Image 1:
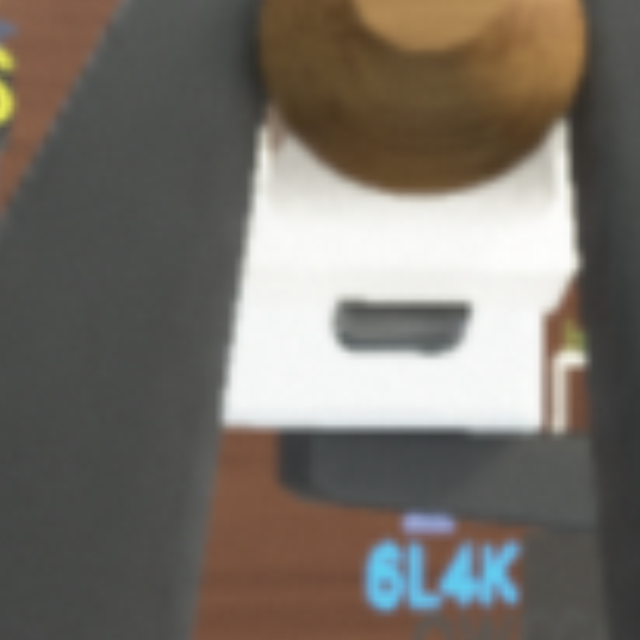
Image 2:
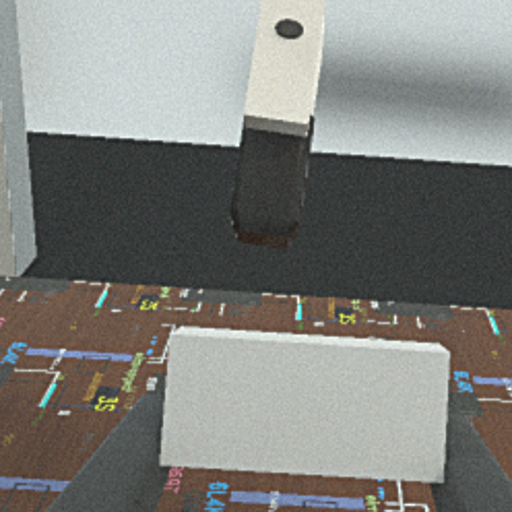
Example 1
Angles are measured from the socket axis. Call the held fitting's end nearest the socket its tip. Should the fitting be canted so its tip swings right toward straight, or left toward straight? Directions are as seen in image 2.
Right

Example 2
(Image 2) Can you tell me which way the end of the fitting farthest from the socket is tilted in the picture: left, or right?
Right

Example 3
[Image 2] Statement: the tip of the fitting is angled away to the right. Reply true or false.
false
